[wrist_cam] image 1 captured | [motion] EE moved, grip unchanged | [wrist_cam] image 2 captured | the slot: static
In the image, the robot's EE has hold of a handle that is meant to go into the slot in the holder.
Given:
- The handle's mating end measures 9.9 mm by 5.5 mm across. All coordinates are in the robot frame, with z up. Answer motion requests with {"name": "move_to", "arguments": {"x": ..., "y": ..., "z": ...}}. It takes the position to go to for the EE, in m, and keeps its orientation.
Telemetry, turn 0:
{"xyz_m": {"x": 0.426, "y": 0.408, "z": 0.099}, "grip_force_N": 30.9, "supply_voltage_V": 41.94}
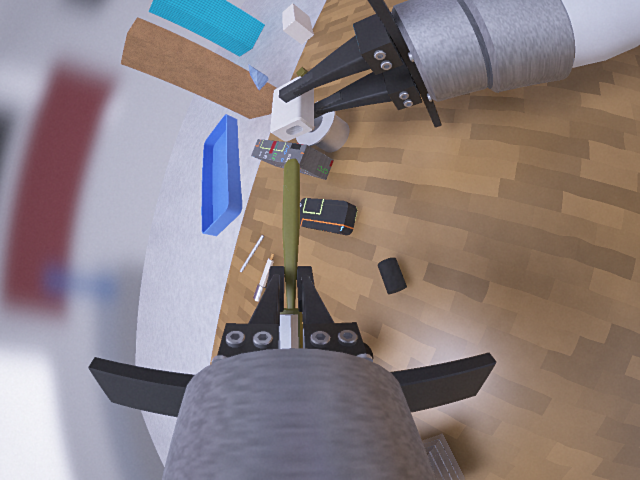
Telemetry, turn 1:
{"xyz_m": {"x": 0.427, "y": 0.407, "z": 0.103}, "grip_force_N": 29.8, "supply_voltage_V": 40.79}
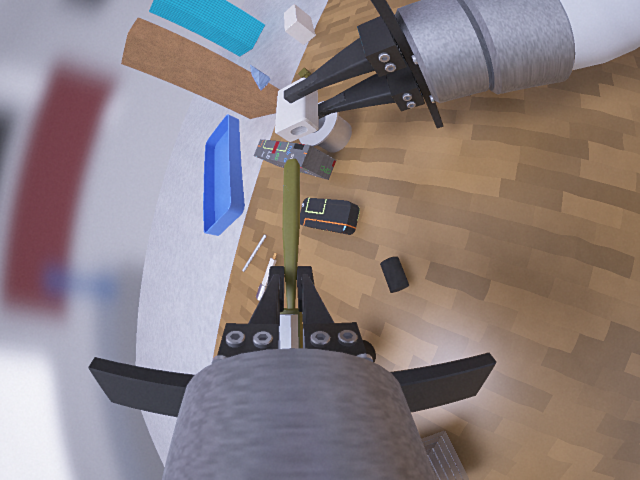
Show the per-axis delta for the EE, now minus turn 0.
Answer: {"x": 0.001, "y": -0.001, "z": 0.004}

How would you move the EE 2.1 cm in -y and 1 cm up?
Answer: {"name": "move_to", "arguments": {"x": 0.427, "y": 0.386, "z": 0.113}}
